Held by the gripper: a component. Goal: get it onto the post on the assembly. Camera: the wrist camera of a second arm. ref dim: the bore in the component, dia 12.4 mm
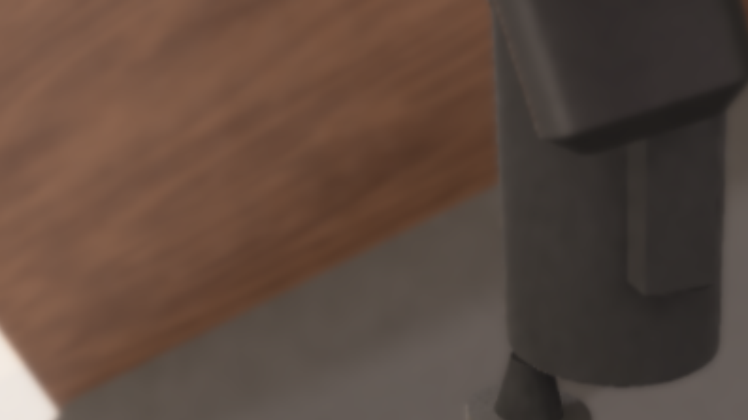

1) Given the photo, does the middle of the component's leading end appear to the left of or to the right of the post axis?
Right

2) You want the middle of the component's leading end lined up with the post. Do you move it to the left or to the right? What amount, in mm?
Left, 5.8 mm

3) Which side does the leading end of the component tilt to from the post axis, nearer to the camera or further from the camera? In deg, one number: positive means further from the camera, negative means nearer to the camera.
4

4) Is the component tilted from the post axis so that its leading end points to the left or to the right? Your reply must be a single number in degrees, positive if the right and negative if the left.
4

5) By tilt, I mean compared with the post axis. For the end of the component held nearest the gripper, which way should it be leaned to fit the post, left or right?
right

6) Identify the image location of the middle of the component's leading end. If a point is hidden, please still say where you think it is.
[609, 336]

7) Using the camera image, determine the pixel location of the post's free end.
[531, 356]

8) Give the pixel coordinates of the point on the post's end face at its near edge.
[529, 364]

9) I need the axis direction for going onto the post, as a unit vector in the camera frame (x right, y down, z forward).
[0.03, 0.96, 0.27]

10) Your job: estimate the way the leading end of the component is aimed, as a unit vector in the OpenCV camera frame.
[0.12, 0.94, 0.32]

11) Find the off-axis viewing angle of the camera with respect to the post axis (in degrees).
65°

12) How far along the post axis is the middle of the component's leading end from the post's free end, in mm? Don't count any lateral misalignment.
2.0 mm

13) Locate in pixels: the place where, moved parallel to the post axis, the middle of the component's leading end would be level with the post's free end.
[607, 359]
